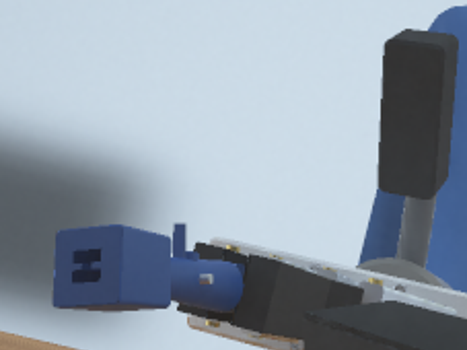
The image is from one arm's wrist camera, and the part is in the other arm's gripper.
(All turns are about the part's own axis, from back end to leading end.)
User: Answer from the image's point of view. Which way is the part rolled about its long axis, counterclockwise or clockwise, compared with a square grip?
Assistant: counterclockwise

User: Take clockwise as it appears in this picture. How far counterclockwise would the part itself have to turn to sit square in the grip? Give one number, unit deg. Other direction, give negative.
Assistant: -16

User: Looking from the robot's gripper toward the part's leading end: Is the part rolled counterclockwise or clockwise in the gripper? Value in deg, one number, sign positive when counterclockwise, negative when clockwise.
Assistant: -16
